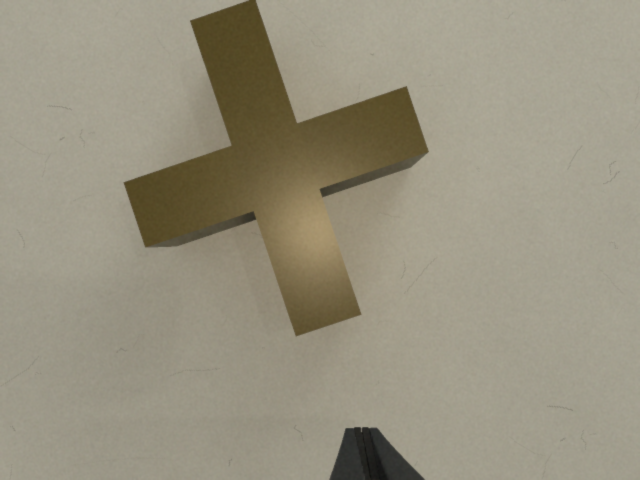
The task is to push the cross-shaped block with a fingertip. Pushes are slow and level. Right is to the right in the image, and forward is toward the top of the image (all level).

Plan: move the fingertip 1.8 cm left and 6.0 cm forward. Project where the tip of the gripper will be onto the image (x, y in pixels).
[302, 239]

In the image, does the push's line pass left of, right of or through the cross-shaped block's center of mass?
Through it

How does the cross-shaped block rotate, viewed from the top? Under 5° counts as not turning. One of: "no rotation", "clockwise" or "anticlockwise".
no rotation
